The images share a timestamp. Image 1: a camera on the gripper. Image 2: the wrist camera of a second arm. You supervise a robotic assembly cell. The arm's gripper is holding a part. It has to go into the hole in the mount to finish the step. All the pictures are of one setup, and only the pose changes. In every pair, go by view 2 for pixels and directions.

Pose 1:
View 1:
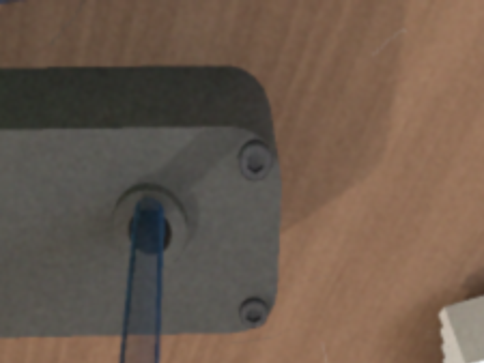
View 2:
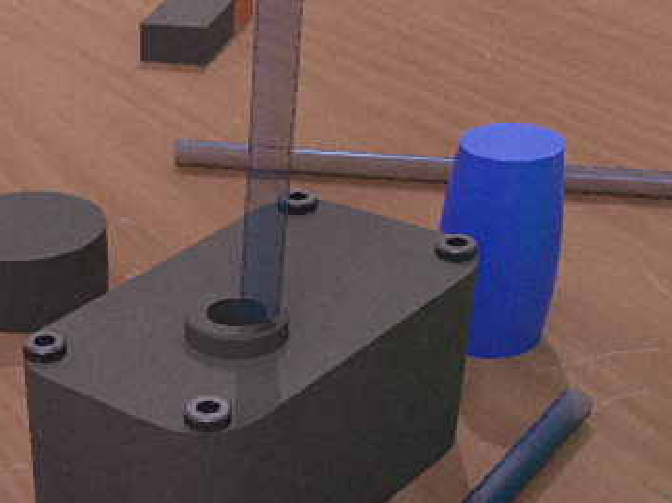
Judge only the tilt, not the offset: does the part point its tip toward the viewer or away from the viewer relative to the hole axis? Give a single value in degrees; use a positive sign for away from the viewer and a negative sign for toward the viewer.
+2
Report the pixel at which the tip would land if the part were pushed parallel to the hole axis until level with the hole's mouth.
[259, 322]

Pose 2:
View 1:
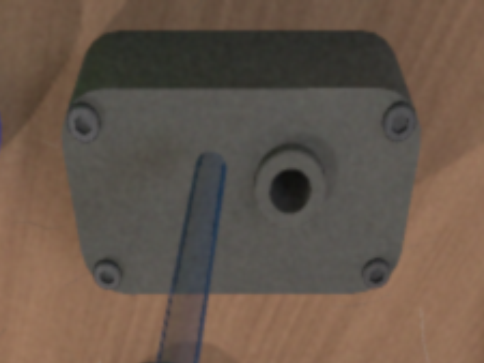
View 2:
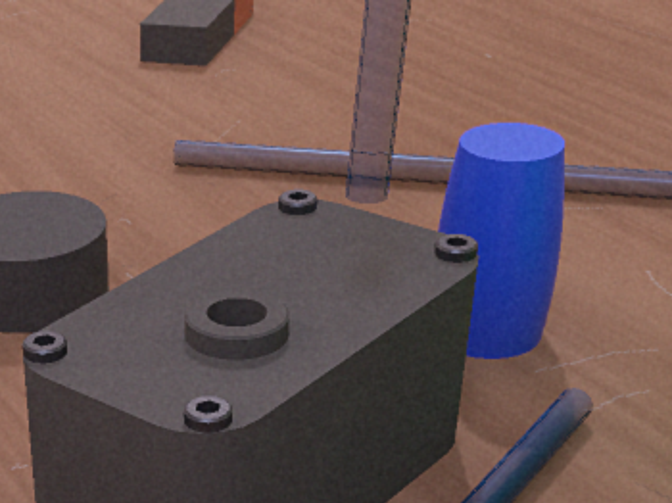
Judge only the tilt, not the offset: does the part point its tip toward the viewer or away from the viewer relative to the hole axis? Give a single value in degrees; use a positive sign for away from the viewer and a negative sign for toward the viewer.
-3
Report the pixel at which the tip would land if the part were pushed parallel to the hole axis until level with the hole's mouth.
[359, 290]

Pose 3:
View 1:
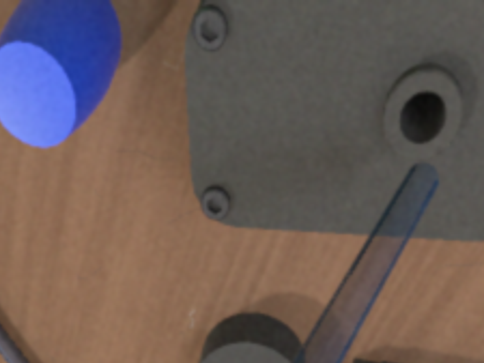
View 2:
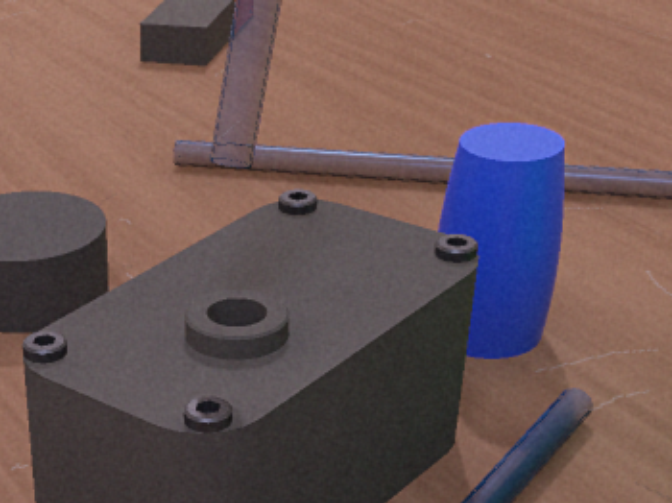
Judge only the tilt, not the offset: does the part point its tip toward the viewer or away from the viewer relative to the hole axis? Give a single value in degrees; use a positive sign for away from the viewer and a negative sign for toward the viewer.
-13
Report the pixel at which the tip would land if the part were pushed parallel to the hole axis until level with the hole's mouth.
[228, 308]

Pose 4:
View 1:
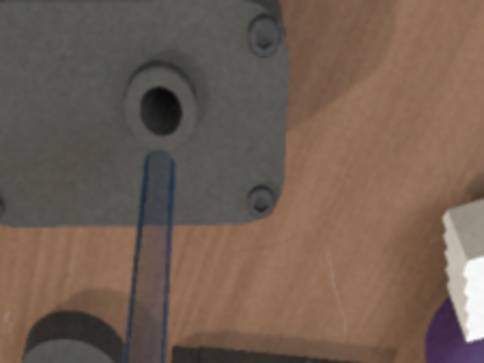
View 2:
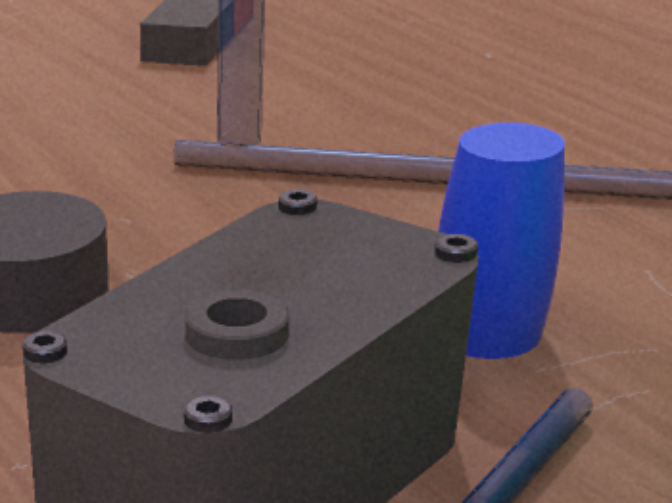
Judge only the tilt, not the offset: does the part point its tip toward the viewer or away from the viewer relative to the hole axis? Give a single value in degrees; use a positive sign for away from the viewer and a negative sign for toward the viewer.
0
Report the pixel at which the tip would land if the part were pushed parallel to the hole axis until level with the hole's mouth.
[235, 314]
